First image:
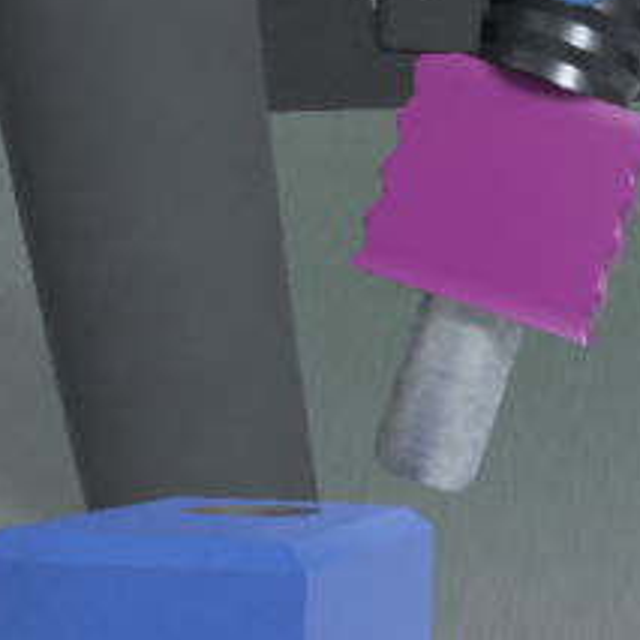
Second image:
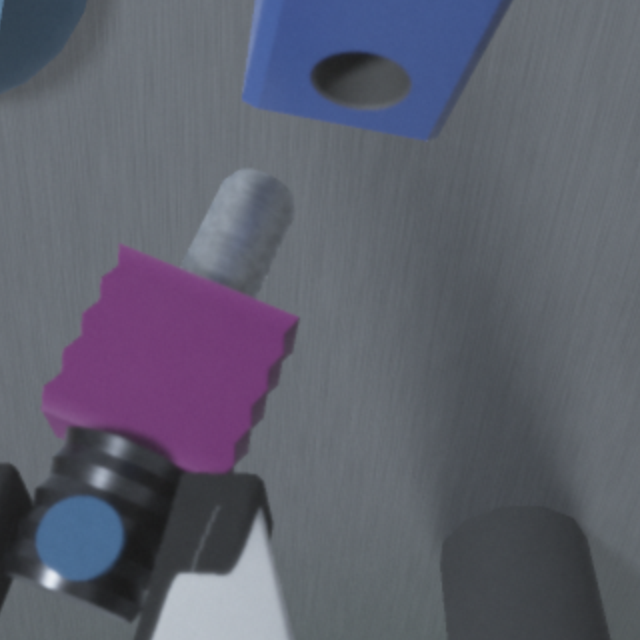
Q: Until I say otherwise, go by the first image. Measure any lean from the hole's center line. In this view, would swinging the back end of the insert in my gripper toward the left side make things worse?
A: No
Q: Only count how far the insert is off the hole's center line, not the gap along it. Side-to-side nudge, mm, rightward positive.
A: -10.4 mm
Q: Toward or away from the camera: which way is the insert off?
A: Away from the camera
